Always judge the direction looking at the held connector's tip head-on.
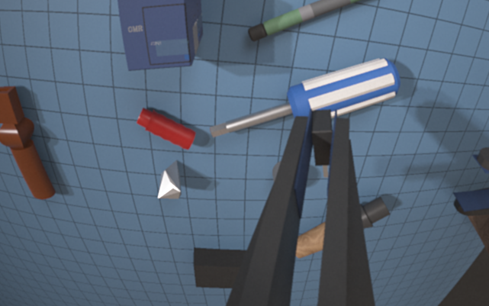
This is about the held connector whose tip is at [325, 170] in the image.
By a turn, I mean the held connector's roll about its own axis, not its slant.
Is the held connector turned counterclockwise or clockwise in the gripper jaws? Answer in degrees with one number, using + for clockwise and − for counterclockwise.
7
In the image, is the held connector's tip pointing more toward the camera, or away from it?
away
